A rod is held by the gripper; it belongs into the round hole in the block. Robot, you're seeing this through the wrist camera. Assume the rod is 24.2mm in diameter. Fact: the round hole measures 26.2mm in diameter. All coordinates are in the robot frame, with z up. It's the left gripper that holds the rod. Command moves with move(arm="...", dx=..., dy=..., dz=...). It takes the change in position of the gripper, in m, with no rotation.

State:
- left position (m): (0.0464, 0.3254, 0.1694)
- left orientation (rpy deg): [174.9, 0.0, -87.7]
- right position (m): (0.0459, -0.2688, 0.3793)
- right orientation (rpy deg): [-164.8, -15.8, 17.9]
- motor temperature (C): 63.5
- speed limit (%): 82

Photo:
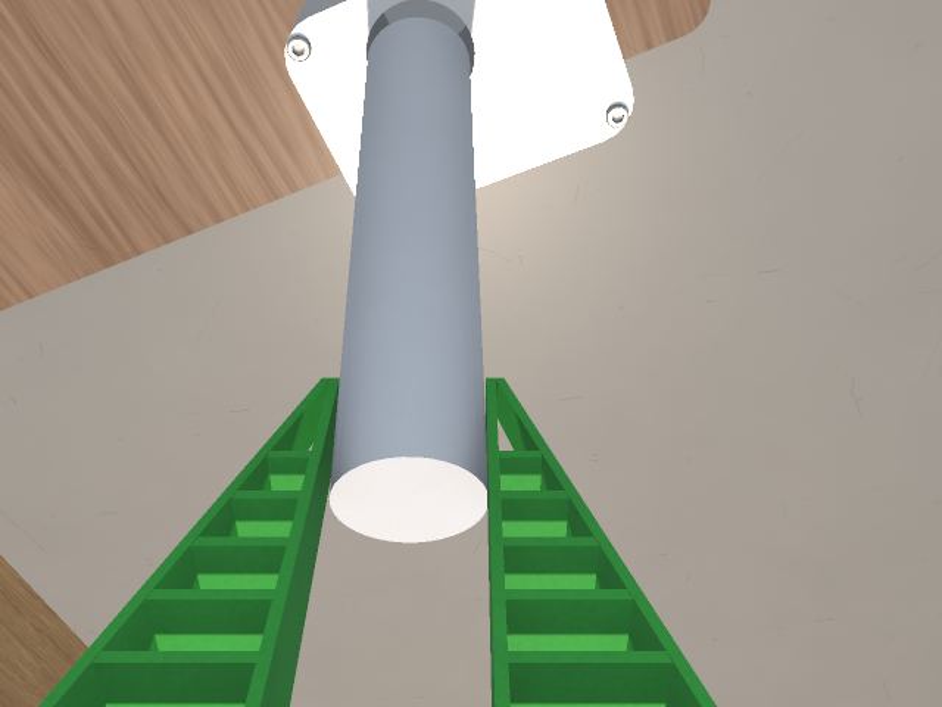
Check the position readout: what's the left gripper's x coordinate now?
0.0464
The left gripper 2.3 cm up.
move(arm="left", dx=0.0000, dy=0.0000, dz=0.0230)
